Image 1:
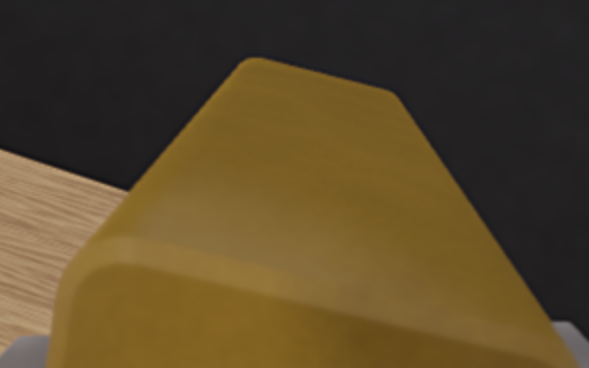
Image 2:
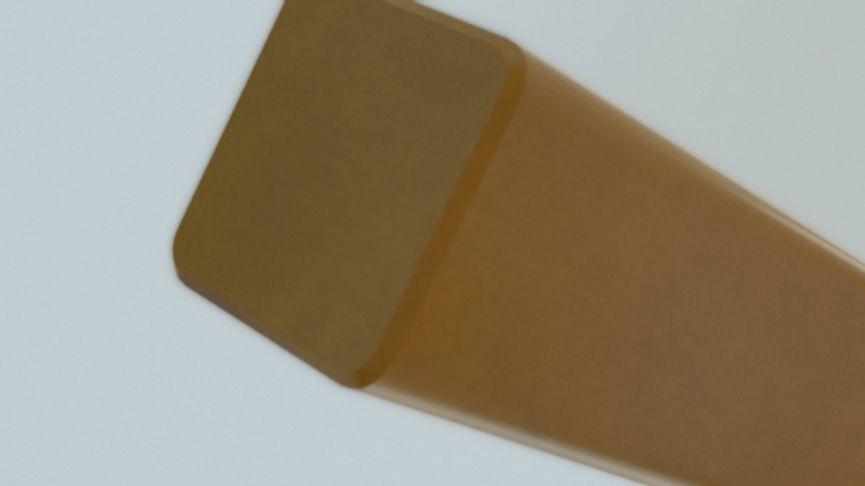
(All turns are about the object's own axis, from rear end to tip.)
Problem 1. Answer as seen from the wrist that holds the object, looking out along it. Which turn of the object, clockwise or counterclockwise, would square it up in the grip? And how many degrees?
16 deg counterclockwise
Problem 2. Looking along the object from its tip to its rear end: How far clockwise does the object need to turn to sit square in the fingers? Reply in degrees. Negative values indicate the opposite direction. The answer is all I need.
16
